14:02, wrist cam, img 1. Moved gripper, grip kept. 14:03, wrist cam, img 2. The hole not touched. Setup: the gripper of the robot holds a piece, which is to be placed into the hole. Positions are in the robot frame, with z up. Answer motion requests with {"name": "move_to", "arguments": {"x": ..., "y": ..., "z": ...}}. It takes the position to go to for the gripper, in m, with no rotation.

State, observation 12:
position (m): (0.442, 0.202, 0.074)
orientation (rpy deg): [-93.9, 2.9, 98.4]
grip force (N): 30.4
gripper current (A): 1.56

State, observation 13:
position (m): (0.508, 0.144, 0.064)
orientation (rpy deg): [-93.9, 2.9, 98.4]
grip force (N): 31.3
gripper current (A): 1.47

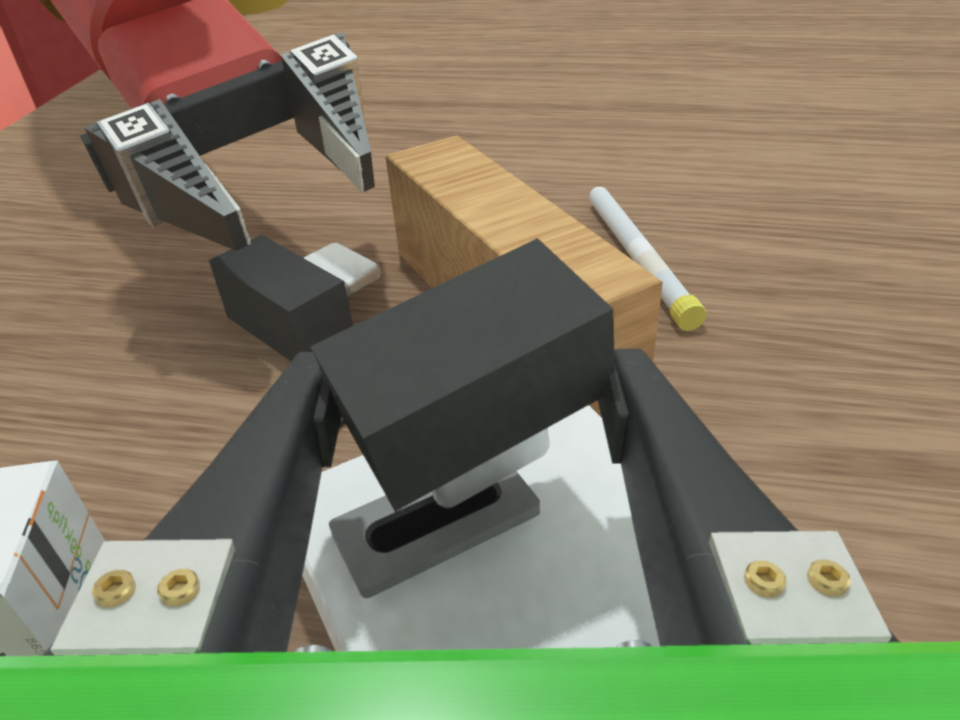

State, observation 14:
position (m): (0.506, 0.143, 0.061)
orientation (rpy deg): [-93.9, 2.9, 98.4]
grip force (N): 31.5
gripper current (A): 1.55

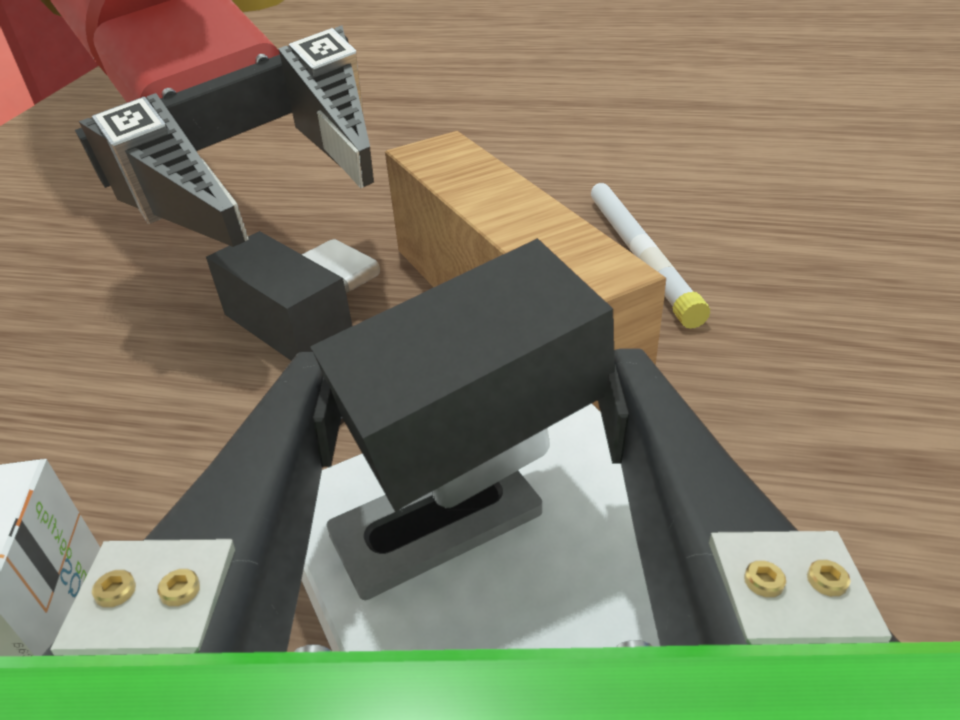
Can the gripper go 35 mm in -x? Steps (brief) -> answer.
Now at (0.506, 0.143, 0.061)
Move by (-0.035, 0.000, 0.000)
x: 0.506 - 0.035 = 0.471
y: 0.143 + 0.000 = 0.143
z: 0.061 + 0.000 = 0.061
=> {"name": "move_to", "arguments": {"x": 0.471, "y": 0.143, "z": 0.061}}
